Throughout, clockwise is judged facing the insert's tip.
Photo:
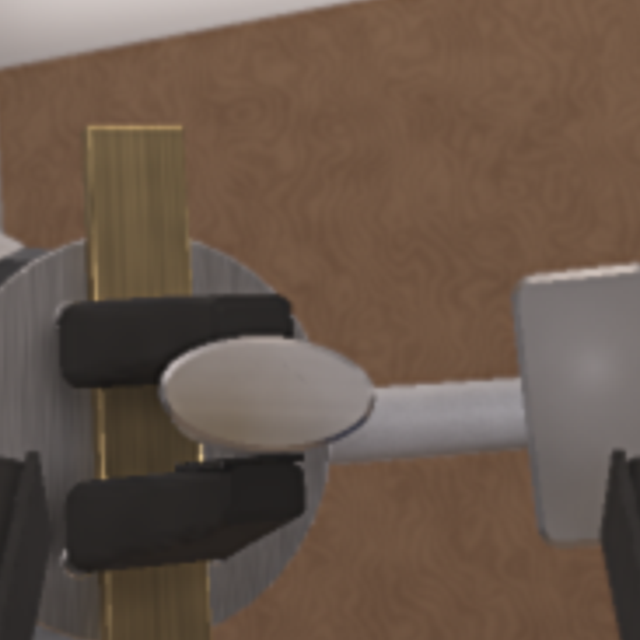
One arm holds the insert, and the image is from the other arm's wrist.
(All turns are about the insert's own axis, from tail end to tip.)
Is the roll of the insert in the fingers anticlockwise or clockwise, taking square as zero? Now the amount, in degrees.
6.9 degrees clockwise
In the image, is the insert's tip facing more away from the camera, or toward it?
Toward
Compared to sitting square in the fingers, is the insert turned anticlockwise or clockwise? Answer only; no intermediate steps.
Clockwise
